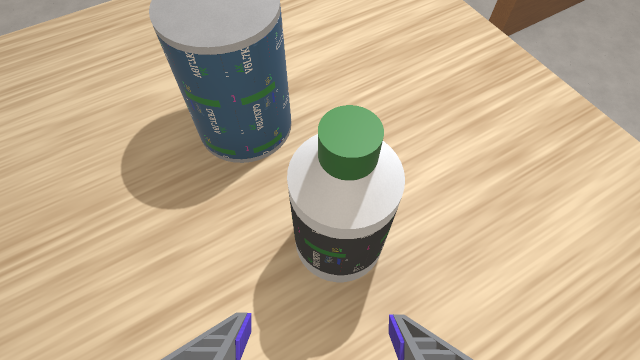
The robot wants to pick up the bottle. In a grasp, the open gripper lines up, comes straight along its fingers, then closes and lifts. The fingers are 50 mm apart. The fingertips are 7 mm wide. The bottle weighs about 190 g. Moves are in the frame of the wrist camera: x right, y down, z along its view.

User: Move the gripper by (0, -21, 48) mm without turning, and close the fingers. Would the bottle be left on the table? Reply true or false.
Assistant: true
